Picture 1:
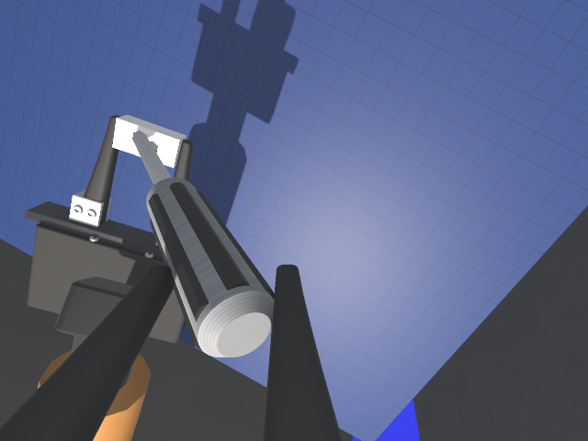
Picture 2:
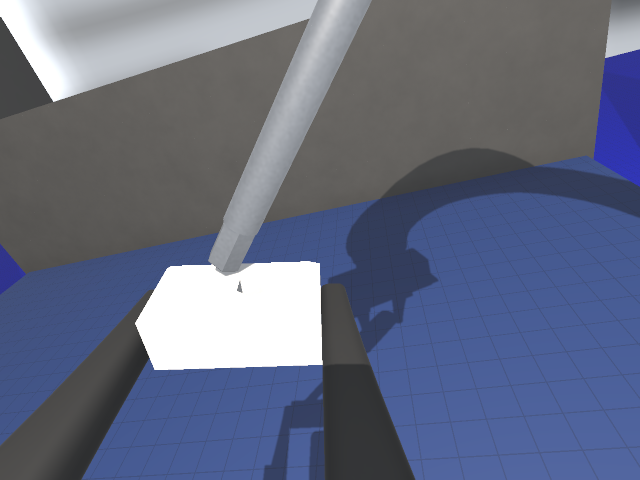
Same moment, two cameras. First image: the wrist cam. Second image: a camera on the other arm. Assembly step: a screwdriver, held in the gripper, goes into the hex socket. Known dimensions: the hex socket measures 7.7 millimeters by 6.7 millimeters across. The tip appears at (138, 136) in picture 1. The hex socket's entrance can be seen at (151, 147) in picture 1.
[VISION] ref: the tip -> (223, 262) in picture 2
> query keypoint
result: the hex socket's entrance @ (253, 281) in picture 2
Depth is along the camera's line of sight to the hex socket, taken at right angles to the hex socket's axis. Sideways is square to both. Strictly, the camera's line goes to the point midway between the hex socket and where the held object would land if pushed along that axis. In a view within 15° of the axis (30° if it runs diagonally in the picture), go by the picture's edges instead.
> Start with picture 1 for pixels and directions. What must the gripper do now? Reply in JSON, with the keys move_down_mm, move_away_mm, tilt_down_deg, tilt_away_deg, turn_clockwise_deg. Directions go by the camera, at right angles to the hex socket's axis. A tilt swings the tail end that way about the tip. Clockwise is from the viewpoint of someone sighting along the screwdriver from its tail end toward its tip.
{"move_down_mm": 7.9, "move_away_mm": -1.9, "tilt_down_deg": -17, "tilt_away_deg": 25, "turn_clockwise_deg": 5}
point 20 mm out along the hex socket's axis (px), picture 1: (136, 155)
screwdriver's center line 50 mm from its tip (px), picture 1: (154, 166)
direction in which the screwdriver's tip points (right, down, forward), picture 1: [-0.49, -0.46, 0.74]
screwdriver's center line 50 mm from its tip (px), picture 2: (335, 21)
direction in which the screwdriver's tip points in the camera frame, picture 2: [-0.46, 0.79, 0.40]
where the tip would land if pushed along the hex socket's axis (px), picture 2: (225, 270)
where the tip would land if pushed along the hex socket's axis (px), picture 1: (140, 136)
